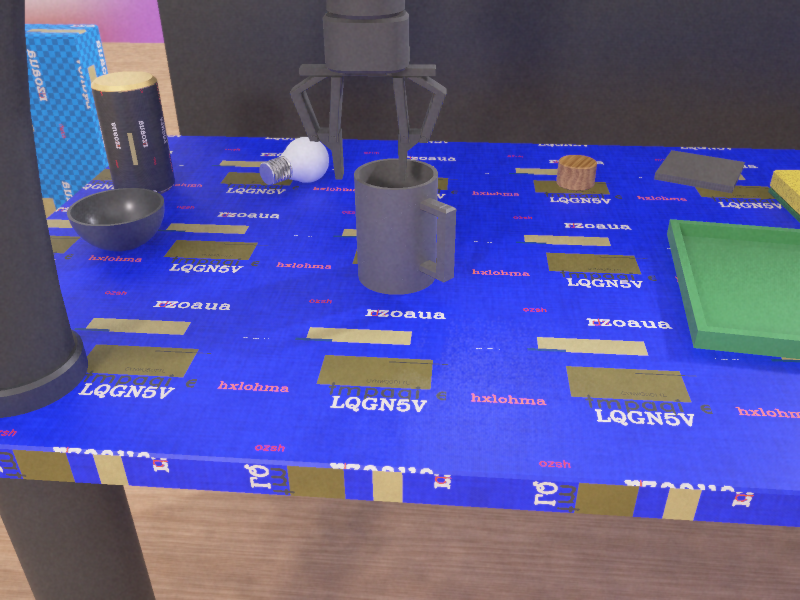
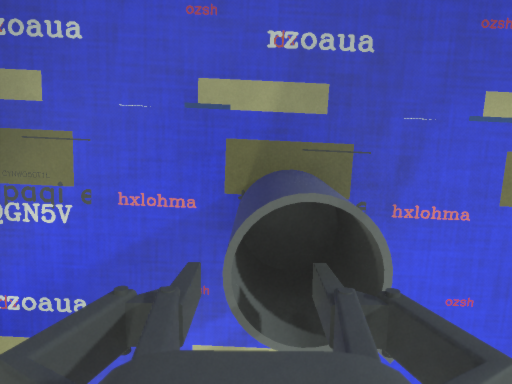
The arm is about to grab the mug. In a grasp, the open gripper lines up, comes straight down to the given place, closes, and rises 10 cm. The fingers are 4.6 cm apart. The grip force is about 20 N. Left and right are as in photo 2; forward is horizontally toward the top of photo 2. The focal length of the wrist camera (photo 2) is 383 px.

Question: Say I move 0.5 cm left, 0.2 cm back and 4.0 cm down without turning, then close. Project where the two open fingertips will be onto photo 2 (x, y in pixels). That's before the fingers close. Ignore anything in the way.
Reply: (202, 253) and (291, 254)

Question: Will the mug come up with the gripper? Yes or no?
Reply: Yes
